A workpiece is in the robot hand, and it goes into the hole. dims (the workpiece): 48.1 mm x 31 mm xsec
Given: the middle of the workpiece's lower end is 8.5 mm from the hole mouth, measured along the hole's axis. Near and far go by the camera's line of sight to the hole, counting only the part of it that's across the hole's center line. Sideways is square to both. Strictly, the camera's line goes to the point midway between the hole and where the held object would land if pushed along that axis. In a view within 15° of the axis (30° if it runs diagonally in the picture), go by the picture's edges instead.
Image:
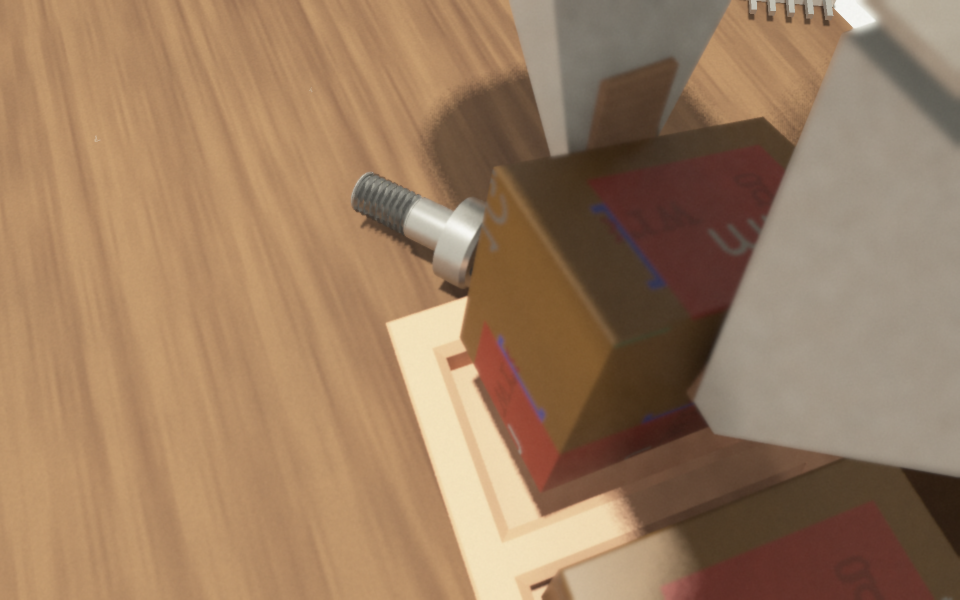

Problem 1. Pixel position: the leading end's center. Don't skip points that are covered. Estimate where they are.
(617, 370)
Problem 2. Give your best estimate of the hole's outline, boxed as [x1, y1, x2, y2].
[445, 273, 773, 527]
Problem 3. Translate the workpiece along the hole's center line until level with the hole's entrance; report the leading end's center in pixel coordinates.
(610, 387)
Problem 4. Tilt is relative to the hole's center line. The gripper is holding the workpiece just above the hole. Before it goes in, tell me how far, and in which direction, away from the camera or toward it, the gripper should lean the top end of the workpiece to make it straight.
15 degrees, toward the camera
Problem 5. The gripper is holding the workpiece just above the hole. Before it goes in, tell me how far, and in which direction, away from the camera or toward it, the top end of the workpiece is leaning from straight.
15 degrees, away from the camera
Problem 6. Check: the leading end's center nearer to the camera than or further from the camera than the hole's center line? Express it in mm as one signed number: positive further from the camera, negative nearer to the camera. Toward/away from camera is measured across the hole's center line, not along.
0.8
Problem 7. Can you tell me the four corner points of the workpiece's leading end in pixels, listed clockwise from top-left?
(462, 340), (675, 279), (770, 400), (541, 490)
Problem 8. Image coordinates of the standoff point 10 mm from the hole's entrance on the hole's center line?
(612, 369)
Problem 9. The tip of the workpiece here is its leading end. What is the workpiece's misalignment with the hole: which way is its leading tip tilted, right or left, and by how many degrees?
Left, 3 degrees
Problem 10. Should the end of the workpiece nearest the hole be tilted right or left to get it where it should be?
right
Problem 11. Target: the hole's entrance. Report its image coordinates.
(604, 389)
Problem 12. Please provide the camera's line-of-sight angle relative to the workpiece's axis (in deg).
39
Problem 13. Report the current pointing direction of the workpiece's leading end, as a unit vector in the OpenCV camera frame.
[-0.14, 0.63, 0.76]
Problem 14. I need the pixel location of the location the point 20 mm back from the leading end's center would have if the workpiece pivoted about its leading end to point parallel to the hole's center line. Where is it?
(637, 320)
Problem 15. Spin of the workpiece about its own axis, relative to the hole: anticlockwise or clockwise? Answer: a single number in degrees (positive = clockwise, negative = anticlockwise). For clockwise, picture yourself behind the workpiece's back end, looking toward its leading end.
-4
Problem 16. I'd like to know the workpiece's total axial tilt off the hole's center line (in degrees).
15
